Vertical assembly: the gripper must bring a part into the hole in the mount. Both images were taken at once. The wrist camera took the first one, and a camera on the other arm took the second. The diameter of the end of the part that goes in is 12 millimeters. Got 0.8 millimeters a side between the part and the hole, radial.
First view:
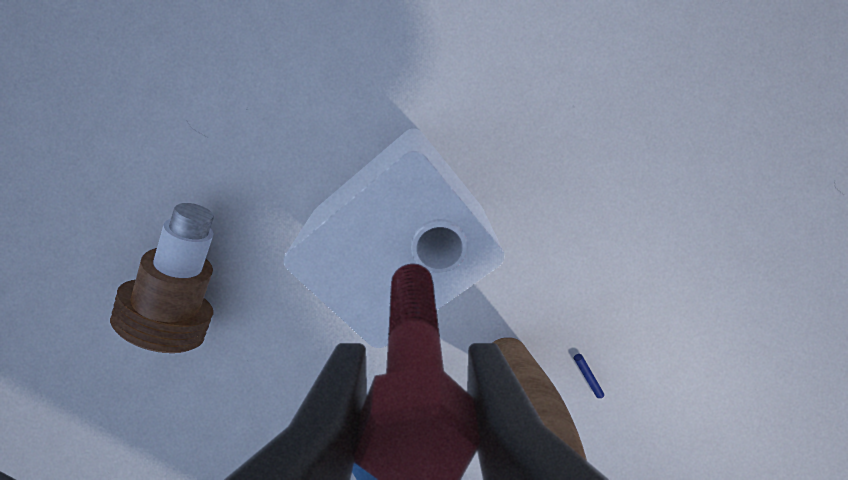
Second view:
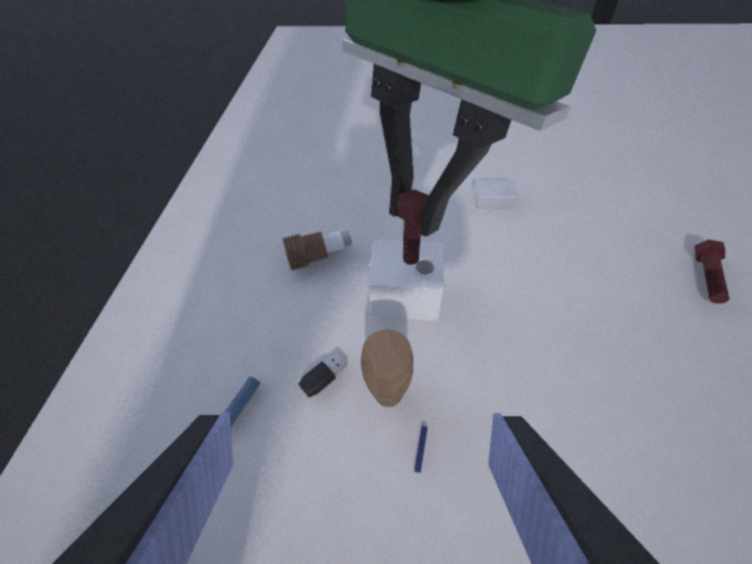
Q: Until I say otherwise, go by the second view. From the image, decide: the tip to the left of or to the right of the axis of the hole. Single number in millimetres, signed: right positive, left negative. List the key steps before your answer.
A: Tip at (410, 259), hole at (424, 267)
Gap along the axis ≈ 8.1 mm
Pushed straight in, it lands at (410, 266)
Its miss has a component of 14.3 px left
Scale that way ≈ 1.39 px/mm
Offset = 14.3 / 1.39 = 10.3 mm
So: -10.3

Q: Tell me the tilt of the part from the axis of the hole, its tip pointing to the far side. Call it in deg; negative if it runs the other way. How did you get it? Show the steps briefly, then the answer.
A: Tip at (410, 259)
50 mm back along its center line: (413, 206)
If it were straight, that would be at (413, 205)
The difference has a component of 1.1 px to the near side
At about 1.12 px/mm, that's 1.1 / 1.12 = 1.0 mm
Its tail end leans asin(1.0 / 50) = 1° that way, so its tip points to the far side
So: 1
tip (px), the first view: (412, 281)
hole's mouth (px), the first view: (439, 248)
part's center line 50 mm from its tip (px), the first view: (416, 428)
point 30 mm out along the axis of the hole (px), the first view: (447, 303)
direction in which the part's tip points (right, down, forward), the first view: [-0.04, -0.41, 0.91]
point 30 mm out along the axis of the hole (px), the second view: (427, 238)
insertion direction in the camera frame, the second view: [0.04, 0.61, 0.79]
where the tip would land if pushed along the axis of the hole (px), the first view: (412, 267)
